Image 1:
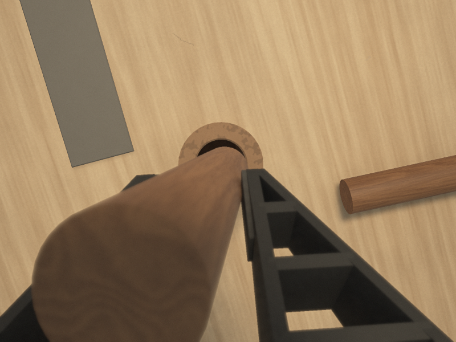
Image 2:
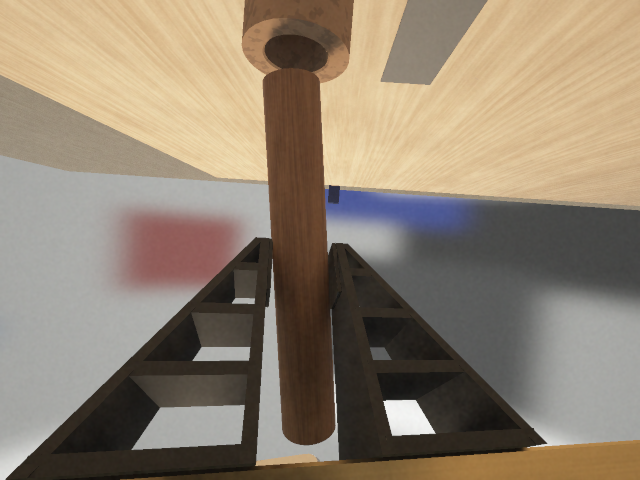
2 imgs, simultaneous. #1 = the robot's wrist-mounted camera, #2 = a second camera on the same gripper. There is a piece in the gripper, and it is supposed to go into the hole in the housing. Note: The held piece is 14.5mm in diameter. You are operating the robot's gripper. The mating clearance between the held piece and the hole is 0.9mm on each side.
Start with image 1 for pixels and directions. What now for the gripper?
Tilt the piece's tail end 7.4 deg to the right, pivoting on its tip. Shift the piece 0.9 mm to the left and 1.0 mm toward the top of the picture. Then slide it straight in.

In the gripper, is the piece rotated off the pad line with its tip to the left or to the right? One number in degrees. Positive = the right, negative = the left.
7.3
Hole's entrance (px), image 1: (221, 165)
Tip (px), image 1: (224, 170)
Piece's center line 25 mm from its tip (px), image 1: (215, 181)
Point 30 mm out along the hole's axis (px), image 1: (224, 176)
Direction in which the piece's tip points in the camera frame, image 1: [0.08, -0.11, 0.99]
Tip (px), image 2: (291, 83)
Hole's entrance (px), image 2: (296, 57)
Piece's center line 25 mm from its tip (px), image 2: (296, 182)
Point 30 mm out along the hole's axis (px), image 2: (287, 173)
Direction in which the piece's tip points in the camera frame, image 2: [-0.05, -1.00, -0.06]
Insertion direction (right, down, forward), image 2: [0.08, -1.00, -0.02]
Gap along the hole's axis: 7.3 mm
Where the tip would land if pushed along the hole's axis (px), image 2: (293, 54)
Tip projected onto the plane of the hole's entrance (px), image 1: (223, 168)

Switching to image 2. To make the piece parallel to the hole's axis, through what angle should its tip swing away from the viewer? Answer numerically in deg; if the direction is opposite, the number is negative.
1.0

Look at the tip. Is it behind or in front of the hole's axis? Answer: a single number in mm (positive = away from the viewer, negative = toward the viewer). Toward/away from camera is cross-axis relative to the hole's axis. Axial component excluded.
-1.1
